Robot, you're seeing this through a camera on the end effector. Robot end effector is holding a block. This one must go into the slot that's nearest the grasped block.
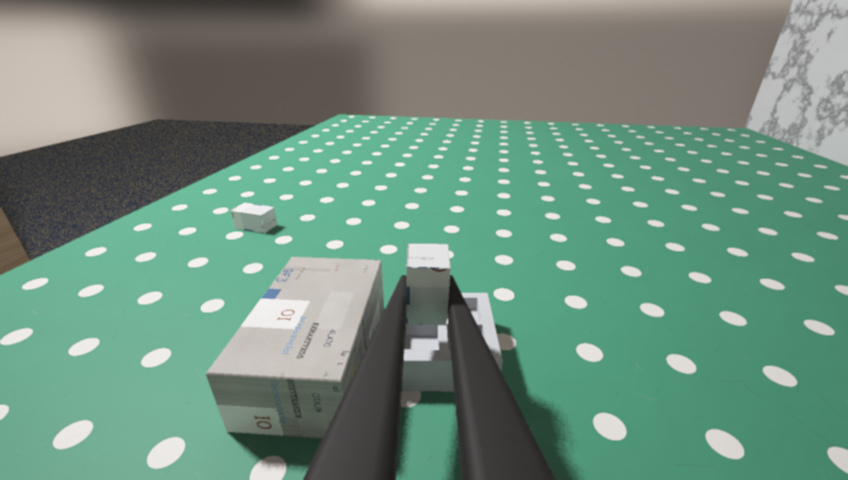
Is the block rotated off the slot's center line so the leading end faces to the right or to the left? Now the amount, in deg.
1° left
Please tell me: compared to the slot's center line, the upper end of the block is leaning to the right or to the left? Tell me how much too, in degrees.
1° right
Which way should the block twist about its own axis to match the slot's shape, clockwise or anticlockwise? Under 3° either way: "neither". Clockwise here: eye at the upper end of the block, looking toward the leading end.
neither
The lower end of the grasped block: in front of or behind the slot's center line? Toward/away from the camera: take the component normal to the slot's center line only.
In front
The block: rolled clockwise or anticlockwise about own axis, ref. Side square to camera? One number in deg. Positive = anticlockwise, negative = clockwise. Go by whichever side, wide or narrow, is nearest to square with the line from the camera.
+2
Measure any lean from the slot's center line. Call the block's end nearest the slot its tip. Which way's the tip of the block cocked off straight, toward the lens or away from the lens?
Away
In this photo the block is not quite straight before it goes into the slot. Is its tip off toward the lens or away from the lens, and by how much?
Away from the lens, 4°
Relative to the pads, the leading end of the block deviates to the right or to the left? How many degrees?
1° left
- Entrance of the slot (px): (419, 336)
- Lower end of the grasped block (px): (426, 311)
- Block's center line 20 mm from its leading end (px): (427, 282)
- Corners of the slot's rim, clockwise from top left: (402, 323), (438, 323), (438, 349), (399, 349)
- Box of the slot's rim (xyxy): [399, 323, 438, 349]
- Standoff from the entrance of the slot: 21.9 mm
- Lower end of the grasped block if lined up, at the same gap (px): (419, 305)
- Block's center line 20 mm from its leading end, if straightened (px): (426, 280)
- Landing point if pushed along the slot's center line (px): (426, 342)
